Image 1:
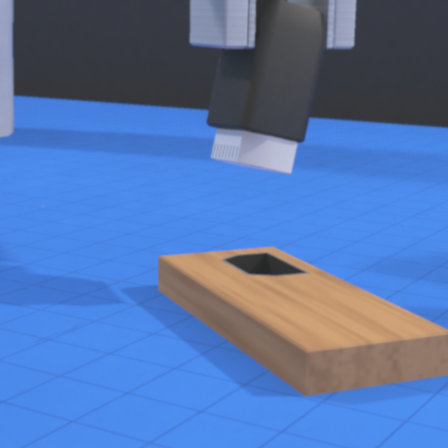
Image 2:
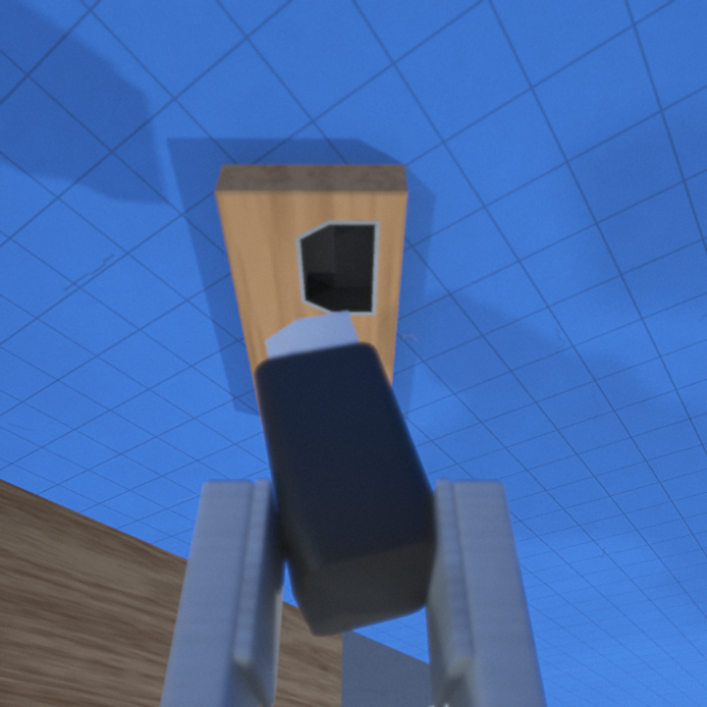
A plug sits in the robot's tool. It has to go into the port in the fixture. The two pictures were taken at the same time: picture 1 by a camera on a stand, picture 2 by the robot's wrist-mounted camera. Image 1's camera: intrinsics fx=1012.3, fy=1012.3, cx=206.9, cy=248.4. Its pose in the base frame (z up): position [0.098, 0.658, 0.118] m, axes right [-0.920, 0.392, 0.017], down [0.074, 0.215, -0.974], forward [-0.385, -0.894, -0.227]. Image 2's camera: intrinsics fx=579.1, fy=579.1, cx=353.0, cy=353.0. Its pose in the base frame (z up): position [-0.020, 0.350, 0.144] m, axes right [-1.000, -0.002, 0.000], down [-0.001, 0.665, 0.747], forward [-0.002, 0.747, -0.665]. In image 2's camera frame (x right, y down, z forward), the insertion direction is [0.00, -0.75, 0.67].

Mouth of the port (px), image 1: (261, 264)
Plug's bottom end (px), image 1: (246, 165)
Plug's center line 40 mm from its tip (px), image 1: (280, 10)
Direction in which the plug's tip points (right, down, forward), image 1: [-0.21, 0.98, 0.06]
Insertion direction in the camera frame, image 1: [-0.02, 0.97, 0.23]
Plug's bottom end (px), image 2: (309, 366)
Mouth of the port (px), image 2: (338, 271)
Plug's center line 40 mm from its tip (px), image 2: (369, 589)
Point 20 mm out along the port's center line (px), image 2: (336, 343)
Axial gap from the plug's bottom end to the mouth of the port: 26.1 mm
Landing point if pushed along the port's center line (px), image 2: (316, 267)
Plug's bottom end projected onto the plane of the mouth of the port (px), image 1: (244, 265)

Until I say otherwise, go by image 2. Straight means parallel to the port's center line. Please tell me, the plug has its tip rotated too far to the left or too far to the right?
Too far to the left.

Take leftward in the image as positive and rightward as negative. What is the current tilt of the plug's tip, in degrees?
13°

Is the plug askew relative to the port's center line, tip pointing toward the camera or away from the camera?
Away

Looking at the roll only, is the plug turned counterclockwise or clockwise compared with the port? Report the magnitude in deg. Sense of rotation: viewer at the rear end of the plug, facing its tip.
0 degrees

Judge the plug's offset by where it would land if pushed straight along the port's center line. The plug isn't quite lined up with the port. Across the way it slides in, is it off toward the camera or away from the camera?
toward
